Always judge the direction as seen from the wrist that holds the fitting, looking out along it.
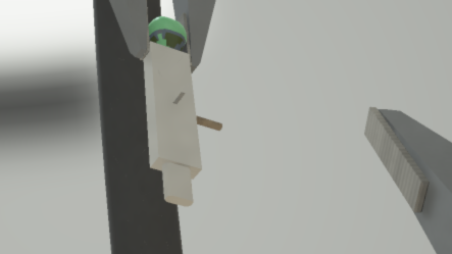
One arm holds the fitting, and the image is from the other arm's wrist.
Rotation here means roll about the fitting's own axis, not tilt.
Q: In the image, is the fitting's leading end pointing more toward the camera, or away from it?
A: Toward
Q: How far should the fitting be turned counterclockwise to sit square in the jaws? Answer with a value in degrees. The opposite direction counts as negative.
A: 1
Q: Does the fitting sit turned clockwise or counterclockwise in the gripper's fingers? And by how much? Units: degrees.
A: Clockwise, 1°
